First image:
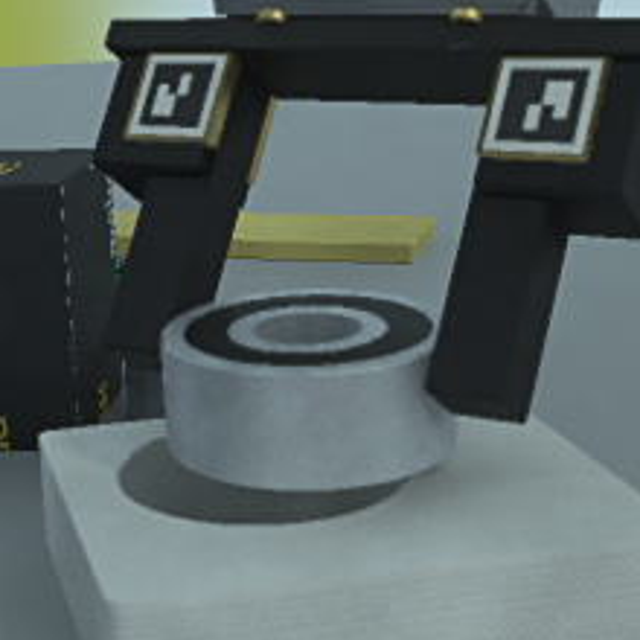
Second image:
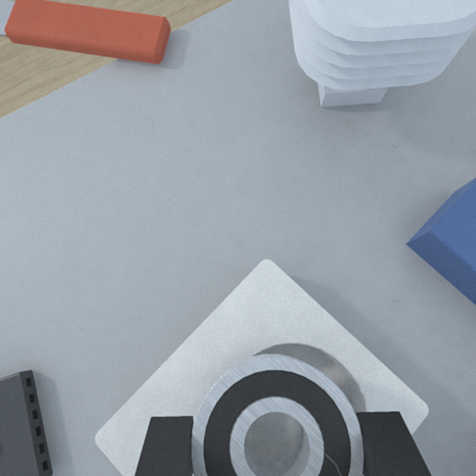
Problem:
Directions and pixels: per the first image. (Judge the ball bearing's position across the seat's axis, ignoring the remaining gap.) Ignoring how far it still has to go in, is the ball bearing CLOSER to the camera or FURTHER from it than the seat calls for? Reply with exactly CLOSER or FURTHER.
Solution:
CLOSER
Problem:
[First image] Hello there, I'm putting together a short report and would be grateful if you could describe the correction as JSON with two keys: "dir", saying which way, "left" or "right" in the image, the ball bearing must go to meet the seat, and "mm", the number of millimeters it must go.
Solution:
{"dir": "left", "mm": 8}
